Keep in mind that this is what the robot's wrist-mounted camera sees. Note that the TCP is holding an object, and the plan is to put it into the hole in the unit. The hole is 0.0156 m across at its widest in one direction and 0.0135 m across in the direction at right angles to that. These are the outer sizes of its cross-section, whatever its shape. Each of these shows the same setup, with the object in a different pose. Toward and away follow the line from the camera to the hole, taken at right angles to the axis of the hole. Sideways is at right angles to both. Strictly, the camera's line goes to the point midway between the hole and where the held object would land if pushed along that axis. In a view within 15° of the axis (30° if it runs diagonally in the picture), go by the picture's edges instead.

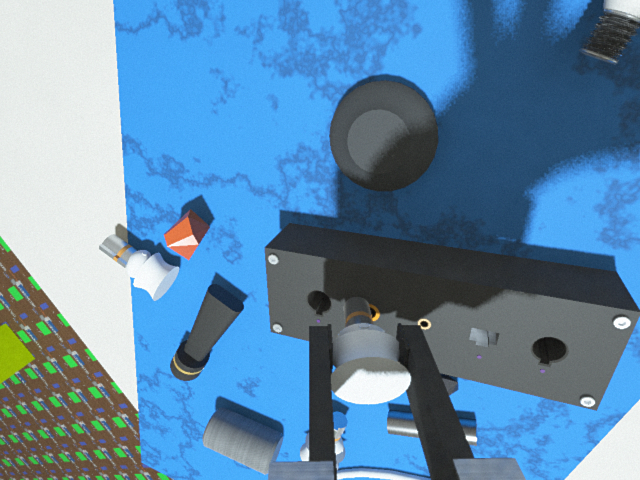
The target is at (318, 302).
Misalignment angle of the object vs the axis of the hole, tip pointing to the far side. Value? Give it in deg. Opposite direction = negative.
10

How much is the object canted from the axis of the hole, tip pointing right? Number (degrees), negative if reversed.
-18

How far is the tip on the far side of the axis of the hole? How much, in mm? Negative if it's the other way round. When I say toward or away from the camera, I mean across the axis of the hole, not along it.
-10.9

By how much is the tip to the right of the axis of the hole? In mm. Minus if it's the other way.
18.4

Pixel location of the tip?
(356, 307)

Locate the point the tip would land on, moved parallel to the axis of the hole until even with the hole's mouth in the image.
(357, 304)

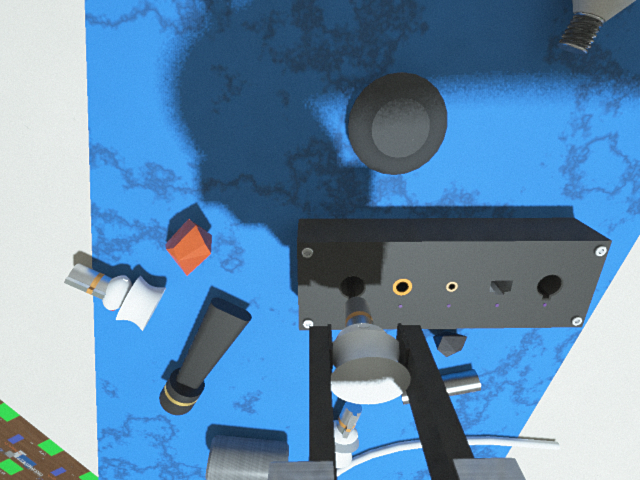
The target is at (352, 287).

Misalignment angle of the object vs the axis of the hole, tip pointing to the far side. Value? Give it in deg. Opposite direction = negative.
0

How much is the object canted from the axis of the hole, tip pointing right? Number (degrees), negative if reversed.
0

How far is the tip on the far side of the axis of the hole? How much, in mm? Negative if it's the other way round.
0.0

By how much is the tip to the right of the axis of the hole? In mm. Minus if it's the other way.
0.0

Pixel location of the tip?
(356, 307)

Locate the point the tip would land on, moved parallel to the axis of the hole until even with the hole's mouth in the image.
(352, 287)

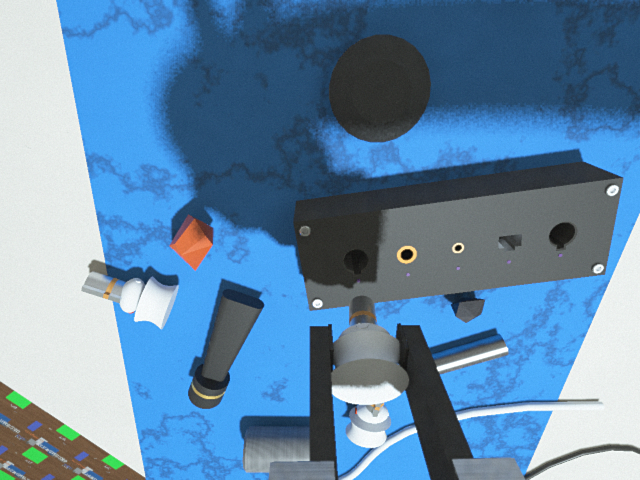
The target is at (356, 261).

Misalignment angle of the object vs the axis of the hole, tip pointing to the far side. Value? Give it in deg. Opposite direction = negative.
-1

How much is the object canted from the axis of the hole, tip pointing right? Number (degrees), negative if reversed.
3

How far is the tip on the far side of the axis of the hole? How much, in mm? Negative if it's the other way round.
13.3

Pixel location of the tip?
(361, 305)

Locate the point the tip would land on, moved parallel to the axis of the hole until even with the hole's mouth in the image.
(357, 282)

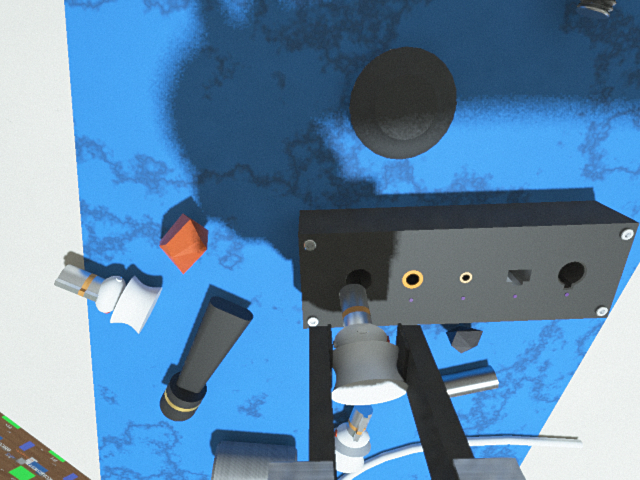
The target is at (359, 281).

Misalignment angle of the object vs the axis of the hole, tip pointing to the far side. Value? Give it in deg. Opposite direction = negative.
-21

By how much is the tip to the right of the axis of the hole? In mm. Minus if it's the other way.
-4.5

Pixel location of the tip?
(352, 291)

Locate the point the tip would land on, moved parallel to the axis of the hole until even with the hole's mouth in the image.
(350, 281)

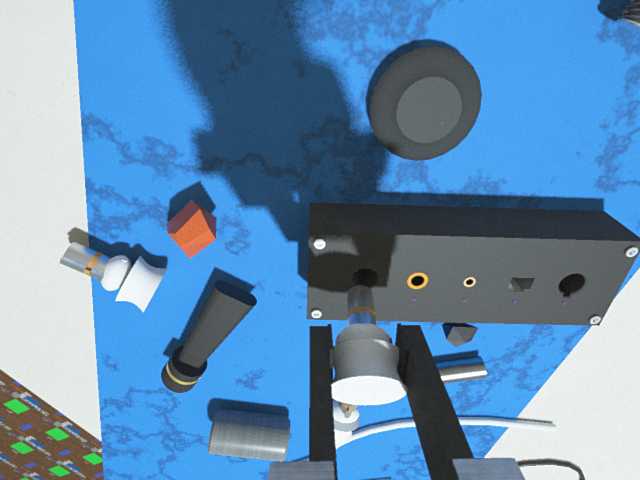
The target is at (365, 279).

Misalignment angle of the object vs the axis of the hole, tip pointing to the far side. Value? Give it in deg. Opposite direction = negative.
-11

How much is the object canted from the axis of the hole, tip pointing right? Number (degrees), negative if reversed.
3

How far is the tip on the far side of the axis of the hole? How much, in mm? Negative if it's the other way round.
-0.9

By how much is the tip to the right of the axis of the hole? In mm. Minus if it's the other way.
-4.0

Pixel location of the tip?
(359, 293)

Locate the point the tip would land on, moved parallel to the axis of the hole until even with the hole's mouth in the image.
(357, 279)

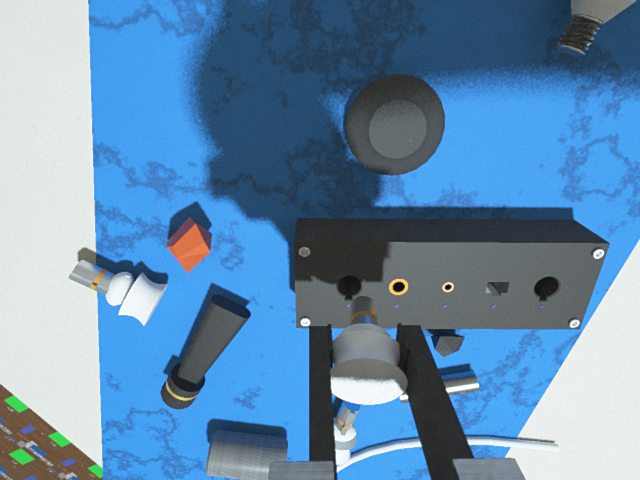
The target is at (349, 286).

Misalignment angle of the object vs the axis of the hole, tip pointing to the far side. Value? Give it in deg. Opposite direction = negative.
0

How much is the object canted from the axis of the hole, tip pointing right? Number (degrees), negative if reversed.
4

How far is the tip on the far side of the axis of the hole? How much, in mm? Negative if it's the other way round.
-0.8

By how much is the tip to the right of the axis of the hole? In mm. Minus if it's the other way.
5.8

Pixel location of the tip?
(363, 306)

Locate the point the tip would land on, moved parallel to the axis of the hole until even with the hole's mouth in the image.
(359, 284)

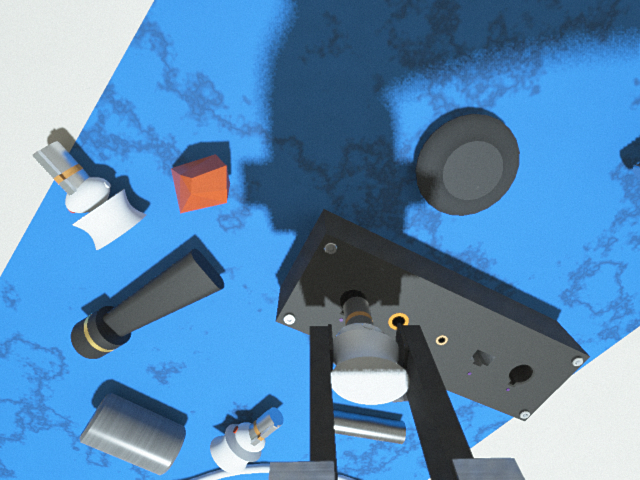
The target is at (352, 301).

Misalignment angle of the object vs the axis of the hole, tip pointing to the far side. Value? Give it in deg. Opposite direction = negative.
0

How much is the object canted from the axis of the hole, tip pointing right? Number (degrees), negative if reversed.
0

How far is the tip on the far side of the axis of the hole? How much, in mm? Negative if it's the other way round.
2.2

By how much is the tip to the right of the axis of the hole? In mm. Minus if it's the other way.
1.2

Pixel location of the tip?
(356, 307)

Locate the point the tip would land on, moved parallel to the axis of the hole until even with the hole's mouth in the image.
(355, 304)

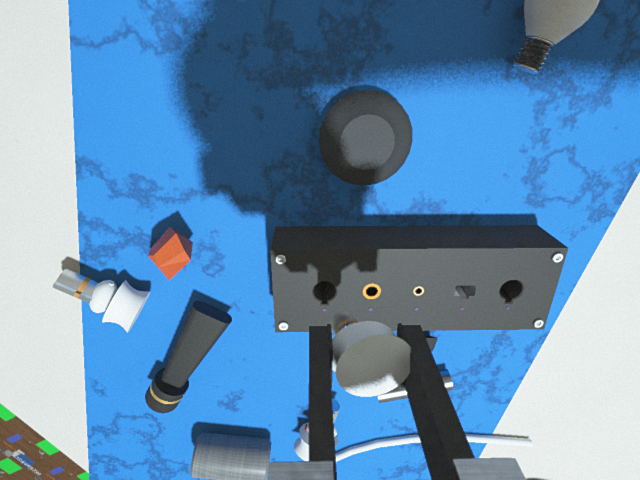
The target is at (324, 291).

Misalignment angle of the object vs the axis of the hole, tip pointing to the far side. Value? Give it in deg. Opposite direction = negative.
17

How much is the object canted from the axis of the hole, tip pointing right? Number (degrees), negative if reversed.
-12

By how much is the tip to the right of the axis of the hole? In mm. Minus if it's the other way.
7.9

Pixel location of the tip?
(342, 323)

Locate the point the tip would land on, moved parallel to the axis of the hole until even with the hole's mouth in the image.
(338, 291)
